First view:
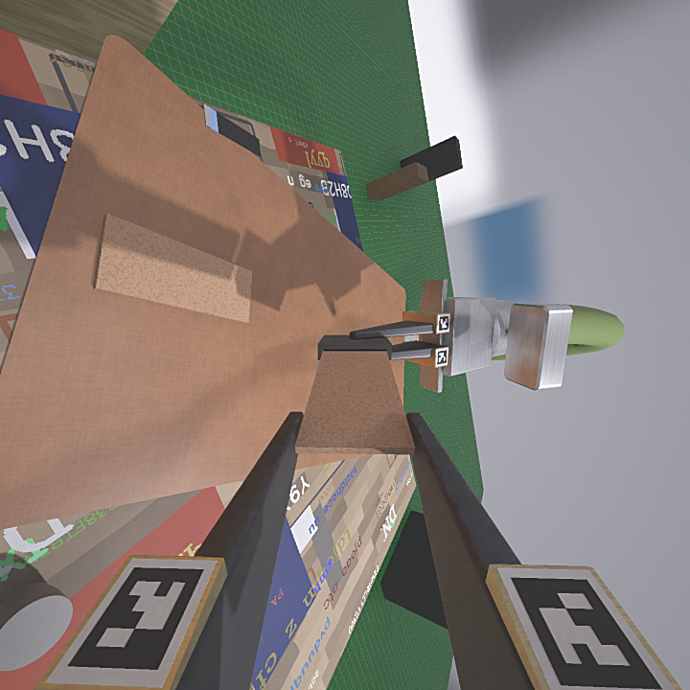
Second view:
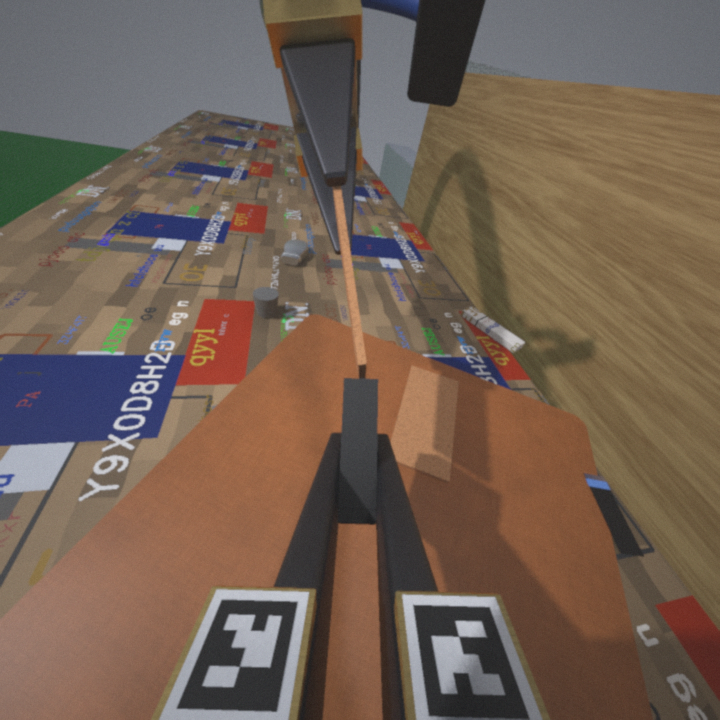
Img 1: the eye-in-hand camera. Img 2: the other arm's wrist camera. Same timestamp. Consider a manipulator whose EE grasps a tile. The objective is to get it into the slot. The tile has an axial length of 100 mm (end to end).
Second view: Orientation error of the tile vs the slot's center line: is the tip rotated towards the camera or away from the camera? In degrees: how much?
0°
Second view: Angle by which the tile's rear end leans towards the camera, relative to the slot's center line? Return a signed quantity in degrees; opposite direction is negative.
0
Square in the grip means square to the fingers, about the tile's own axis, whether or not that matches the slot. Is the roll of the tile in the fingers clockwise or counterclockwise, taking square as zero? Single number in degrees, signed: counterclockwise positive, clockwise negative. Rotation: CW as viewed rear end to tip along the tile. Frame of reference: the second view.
0
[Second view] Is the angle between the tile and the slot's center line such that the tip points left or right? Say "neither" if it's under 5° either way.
right
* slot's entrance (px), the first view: (354, 352)
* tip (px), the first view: (354, 353)
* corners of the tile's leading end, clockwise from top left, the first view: (322, 351), (386, 351), (386, 355), (322, 355)
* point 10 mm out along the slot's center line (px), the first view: (354, 355)
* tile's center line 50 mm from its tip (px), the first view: (354, 387)
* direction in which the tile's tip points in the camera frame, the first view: [0.03, -0.34, 0.94]
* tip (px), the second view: (362, 376)
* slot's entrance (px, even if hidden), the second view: (361, 390)
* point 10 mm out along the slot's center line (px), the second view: (361, 367)
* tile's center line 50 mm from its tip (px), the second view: (348, 274)
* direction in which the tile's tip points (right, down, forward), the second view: [0.14, 0.96, -0.25]
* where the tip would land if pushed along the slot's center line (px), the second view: (362, 390)
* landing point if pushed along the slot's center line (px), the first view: (354, 351)
